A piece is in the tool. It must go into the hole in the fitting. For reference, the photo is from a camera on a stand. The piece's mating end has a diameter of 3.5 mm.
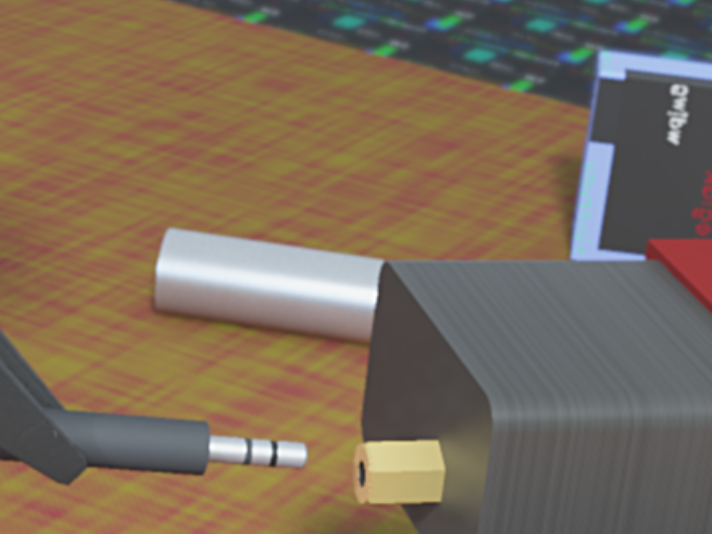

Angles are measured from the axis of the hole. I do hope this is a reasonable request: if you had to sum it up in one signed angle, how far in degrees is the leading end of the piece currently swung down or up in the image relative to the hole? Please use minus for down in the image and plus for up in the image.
-6°
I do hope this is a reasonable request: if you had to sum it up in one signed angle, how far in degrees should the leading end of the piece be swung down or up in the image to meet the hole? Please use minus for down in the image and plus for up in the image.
+6°
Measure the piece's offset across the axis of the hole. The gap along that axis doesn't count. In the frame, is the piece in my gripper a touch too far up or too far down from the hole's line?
up
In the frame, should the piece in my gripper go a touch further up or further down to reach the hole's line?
down
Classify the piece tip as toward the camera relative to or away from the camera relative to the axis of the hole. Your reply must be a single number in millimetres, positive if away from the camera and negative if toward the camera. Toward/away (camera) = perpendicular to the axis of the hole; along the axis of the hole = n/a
-5
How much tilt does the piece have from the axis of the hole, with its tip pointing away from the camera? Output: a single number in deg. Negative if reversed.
-1
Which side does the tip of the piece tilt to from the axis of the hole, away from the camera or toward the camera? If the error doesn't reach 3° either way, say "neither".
neither
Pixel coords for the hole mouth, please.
(362, 474)
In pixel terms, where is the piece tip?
(305, 456)
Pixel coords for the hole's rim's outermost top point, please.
(361, 460)
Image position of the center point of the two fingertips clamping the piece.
(71, 454)
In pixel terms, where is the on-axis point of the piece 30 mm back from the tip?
(85, 439)
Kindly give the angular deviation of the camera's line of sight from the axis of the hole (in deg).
73°
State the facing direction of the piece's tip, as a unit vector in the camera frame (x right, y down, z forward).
[0.96, 0.08, 0.25]
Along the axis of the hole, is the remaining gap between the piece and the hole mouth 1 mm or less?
No
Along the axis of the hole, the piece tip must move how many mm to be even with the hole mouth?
10 mm
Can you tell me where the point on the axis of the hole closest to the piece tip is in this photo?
(295, 475)
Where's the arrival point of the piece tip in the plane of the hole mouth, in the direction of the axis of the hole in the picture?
(373, 454)
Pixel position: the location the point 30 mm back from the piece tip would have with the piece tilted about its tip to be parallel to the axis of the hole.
(85, 462)
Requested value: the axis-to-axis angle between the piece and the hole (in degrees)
6°
